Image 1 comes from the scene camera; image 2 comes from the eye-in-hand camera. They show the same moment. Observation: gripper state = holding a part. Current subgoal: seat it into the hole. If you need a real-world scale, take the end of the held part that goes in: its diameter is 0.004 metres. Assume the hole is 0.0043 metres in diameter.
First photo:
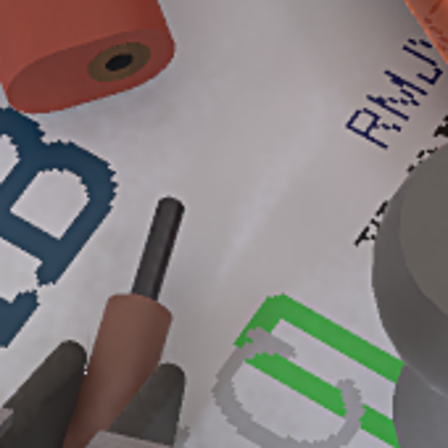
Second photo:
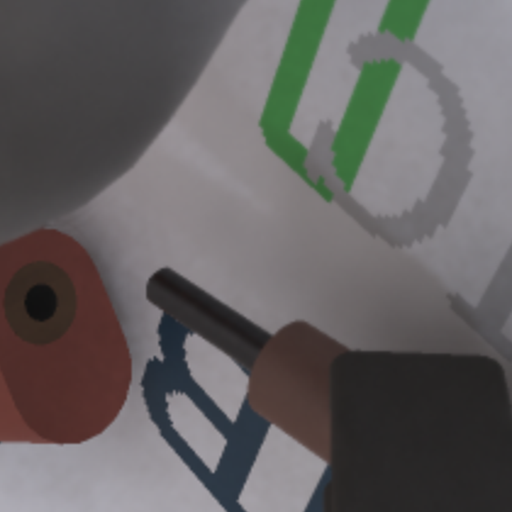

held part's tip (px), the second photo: (156, 282)
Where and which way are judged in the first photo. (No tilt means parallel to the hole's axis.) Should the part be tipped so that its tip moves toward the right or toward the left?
Its tip should move toward the left.
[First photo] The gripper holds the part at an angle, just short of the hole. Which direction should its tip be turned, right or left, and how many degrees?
Left, 33 degrees
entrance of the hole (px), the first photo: (119, 62)
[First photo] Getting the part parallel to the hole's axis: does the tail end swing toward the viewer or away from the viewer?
away
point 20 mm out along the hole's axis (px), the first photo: (163, 176)
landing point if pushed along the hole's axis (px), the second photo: (48, 298)
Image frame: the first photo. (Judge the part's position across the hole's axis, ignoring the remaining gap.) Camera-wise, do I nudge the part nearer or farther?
nearer
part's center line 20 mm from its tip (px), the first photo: (136, 322)
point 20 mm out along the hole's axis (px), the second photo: (129, 289)
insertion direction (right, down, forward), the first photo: [-0.35, -0.85, 0.39]
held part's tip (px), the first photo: (172, 201)
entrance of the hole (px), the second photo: (41, 302)
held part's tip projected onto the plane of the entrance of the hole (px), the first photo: (119, 66)
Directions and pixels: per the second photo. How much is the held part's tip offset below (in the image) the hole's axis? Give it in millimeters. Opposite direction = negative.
0
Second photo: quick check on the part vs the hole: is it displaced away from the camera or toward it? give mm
away from the camera, 1 mm
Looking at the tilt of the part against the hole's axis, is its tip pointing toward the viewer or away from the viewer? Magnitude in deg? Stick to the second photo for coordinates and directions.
12° toward
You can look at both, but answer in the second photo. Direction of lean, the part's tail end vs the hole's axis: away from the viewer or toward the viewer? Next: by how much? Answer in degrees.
12° away
